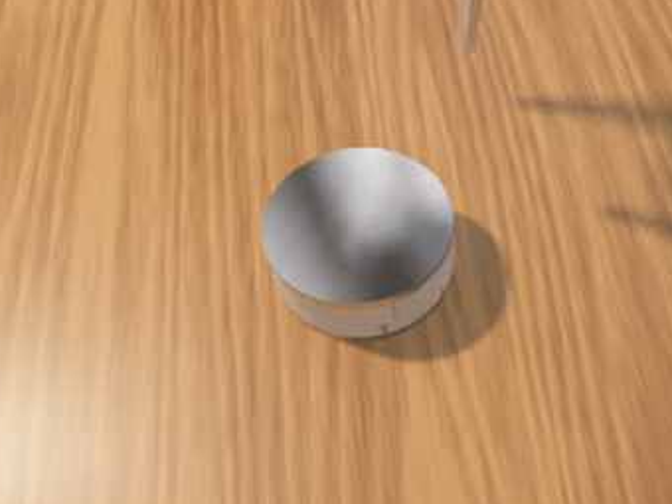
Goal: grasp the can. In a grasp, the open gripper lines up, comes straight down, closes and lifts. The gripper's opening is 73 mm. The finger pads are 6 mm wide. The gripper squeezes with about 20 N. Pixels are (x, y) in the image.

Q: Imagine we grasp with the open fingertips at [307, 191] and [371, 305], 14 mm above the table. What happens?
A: A finger hits the can on the way in.
